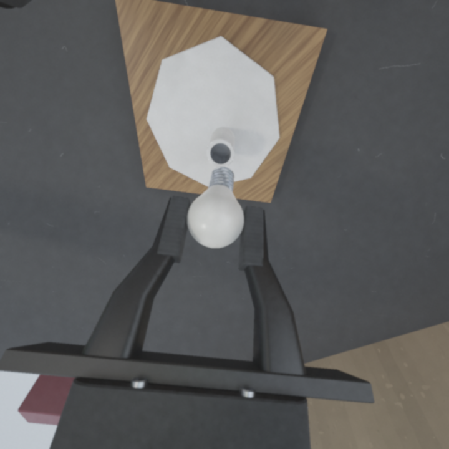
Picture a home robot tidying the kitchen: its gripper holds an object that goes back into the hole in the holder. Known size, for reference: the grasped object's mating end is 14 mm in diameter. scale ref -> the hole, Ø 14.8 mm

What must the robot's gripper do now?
Swing the object's tail end 21° closer to the camera, pivoting on its leading end. Shift the object 3.4 mm left and 0.9 mm closer to the camera. Then slide it straight in.

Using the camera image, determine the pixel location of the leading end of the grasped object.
[223, 174]

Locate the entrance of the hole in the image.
[220, 154]

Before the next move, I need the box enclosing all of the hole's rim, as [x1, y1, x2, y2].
[210, 143, 231, 164]

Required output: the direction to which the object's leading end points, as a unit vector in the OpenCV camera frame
[0.12, -0.86, 0.49]

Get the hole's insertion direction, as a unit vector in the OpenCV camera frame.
[0.05, -0.64, 0.76]

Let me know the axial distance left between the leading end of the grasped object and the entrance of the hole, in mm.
29.4 mm

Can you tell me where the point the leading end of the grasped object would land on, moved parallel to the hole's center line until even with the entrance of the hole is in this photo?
[225, 156]
